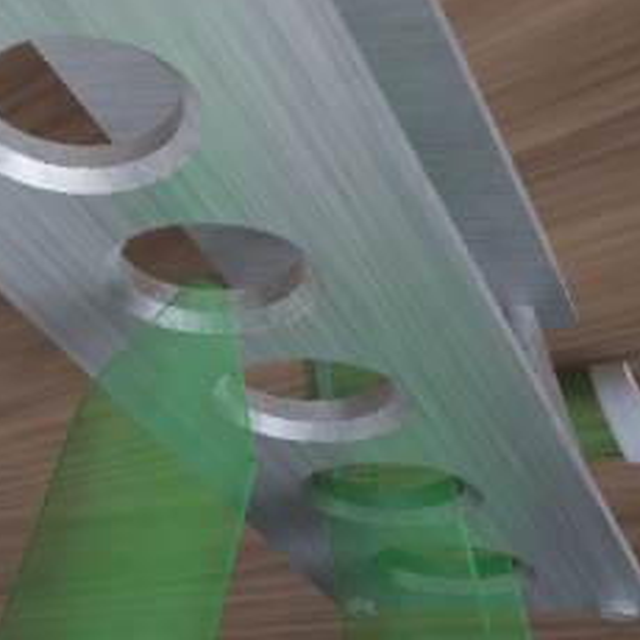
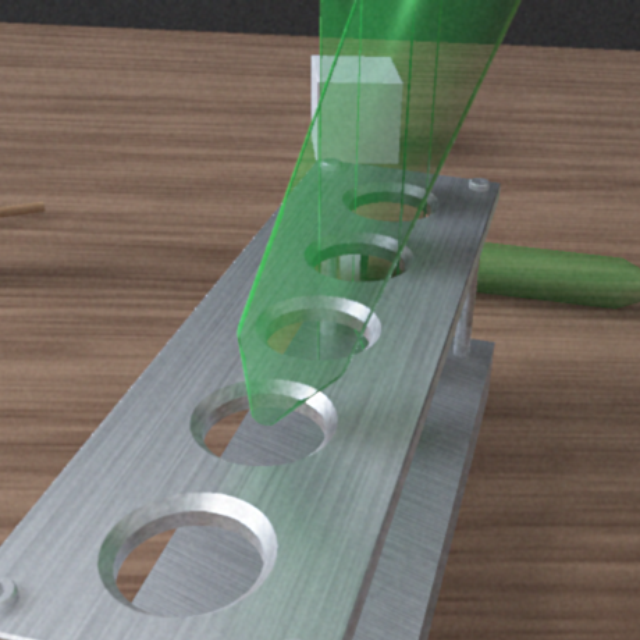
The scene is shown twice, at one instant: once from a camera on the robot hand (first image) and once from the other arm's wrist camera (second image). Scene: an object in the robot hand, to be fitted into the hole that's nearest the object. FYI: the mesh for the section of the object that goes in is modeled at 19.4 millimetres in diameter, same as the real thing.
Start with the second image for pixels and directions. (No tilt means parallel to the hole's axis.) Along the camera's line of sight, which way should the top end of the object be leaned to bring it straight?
Away from the camera
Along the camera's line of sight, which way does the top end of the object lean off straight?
Toward the camera
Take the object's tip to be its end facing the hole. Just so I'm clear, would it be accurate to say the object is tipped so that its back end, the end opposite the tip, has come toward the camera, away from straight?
Yes
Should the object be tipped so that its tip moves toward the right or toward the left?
Its tip should move toward the right.
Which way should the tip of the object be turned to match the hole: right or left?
Right
